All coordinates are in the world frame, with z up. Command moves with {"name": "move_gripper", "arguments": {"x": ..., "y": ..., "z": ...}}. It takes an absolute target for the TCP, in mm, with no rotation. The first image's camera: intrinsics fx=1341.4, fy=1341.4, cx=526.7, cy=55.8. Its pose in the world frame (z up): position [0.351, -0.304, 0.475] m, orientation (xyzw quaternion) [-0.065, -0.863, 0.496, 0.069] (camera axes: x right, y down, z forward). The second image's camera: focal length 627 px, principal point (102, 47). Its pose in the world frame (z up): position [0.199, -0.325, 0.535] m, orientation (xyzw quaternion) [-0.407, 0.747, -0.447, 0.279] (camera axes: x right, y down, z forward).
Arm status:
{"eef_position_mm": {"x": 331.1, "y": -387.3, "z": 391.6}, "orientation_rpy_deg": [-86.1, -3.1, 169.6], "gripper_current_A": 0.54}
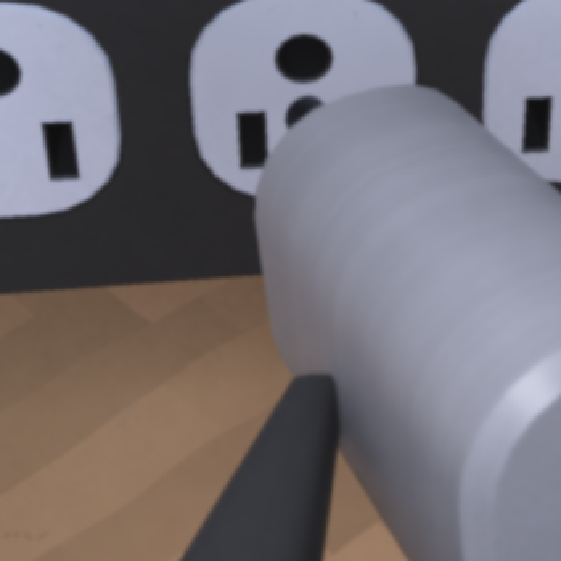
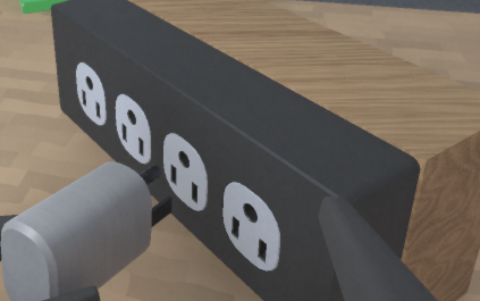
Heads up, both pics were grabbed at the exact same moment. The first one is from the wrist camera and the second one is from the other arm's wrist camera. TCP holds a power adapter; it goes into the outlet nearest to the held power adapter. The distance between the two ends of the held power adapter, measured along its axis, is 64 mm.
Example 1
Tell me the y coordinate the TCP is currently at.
-387.3
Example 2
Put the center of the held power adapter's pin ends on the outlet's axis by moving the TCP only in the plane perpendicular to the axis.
{"name": "move_gripper", "arguments": {"x": 331.1, "y": -387.3, "z": 391.7}}
